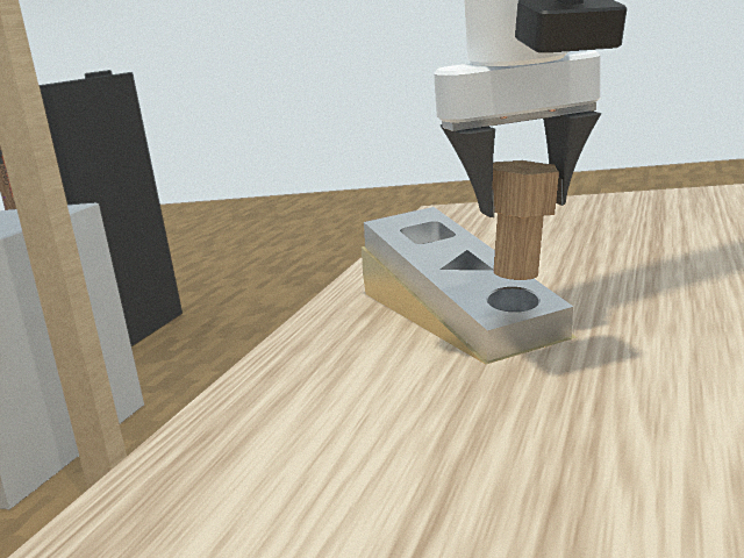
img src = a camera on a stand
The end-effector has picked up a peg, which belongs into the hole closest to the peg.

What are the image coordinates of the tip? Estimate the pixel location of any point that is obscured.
(515, 272)
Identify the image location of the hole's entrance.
(513, 299)
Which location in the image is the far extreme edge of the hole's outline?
(513, 287)
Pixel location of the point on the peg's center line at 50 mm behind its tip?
(521, 202)
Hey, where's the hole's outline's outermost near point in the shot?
(512, 311)
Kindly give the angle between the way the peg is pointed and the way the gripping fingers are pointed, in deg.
6.6°
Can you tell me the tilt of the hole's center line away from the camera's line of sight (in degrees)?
61.5°
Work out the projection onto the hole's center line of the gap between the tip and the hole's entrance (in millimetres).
19.1 mm
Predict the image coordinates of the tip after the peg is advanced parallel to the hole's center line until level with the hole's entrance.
(515, 297)
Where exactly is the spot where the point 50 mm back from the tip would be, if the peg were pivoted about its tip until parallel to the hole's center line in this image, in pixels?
(517, 206)
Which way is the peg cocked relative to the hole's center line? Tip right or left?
left
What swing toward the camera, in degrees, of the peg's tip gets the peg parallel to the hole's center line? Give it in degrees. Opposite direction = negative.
-8.8
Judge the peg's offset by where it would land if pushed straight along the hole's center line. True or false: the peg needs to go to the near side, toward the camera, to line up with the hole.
True
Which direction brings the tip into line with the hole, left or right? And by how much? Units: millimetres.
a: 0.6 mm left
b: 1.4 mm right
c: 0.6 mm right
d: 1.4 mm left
d
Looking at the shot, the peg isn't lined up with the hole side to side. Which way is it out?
Right
